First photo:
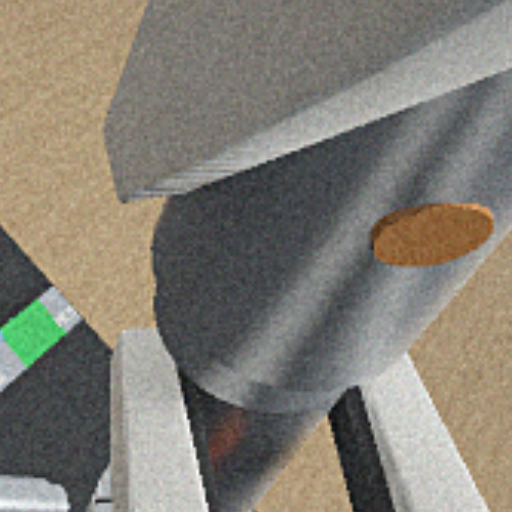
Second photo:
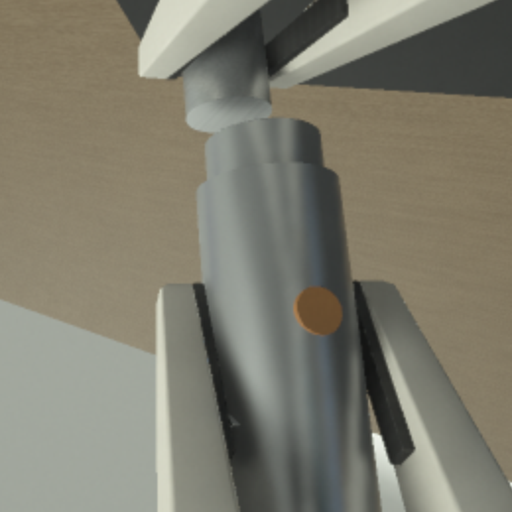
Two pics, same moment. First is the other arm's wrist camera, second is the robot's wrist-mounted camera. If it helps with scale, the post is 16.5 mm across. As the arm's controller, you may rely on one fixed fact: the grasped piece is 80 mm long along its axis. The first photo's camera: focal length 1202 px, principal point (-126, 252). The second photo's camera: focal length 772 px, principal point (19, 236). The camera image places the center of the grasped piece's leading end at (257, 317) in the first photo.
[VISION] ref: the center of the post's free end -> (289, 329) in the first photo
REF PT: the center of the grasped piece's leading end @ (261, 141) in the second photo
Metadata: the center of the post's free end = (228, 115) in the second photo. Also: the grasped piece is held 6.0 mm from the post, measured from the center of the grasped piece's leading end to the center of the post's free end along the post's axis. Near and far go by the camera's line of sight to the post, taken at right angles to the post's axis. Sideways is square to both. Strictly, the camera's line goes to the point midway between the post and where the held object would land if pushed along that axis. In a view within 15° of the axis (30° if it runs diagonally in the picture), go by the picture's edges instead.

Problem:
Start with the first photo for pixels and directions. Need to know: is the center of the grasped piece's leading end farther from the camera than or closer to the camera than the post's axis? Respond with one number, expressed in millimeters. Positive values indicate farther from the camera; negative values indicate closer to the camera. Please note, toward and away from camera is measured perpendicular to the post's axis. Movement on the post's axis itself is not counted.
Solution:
-5
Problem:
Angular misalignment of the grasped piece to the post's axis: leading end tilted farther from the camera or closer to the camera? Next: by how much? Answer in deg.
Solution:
closer, 1°
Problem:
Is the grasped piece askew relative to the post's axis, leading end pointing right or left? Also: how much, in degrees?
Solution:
left, 1°
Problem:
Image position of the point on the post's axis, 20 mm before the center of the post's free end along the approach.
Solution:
(351, 228)
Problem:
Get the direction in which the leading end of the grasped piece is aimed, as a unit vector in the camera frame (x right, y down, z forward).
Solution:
[-0.01, 0.53, 0.85]
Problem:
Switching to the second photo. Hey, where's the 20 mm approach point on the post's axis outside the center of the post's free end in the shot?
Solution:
(238, 211)
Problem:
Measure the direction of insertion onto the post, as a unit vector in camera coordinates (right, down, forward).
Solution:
[-0.01, -0.96, 0.29]
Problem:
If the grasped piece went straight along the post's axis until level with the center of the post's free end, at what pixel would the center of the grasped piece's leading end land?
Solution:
(258, 113)
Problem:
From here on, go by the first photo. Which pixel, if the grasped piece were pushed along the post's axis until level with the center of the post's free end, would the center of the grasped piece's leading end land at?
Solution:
(242, 344)
